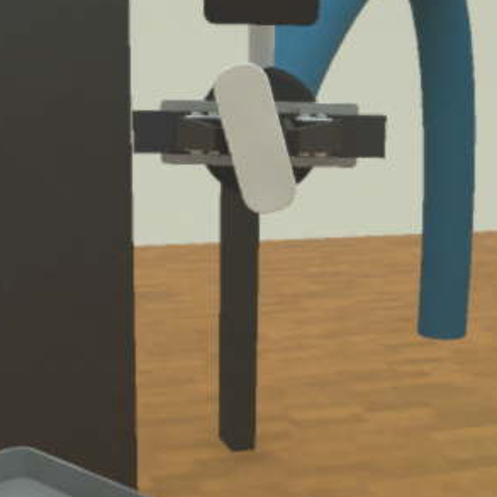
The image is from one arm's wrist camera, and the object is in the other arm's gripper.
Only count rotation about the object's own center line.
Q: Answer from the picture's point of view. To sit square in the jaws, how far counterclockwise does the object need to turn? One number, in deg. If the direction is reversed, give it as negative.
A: -17
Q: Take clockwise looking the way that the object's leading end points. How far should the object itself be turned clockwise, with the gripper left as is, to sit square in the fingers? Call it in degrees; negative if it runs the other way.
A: -17
